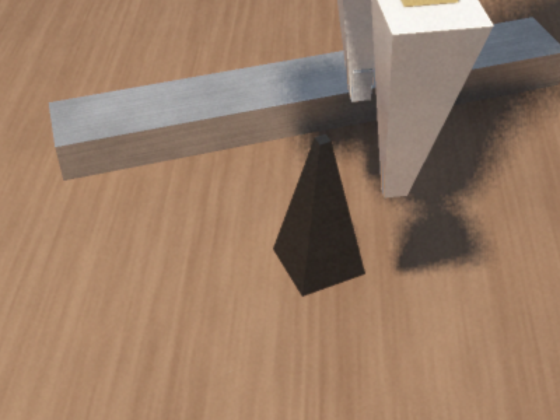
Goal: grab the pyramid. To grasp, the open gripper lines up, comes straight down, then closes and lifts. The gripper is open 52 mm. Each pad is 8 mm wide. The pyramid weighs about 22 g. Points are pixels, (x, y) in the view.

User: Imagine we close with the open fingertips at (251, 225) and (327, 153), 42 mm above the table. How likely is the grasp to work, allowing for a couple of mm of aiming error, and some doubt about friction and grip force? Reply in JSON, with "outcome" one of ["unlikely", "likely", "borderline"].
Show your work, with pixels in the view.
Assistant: Way in: clear.
The fingers overlap it by 11 mm from their tips.
They meet a corner or a slope.
That's too steep for friction to hold.
Answer: {"outcome": "unlikely"}
